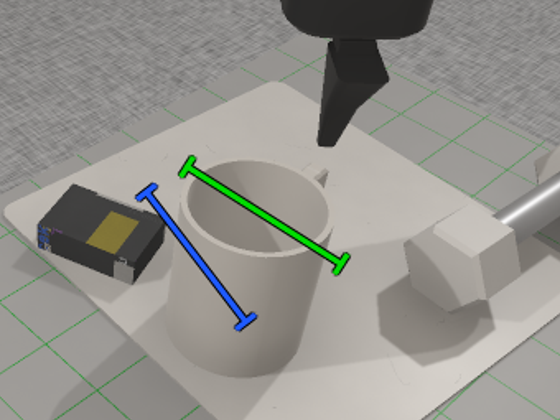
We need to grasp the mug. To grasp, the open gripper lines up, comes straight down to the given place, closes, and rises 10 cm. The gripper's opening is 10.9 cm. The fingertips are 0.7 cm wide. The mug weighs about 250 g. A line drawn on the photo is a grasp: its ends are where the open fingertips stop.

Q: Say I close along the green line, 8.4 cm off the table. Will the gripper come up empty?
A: No
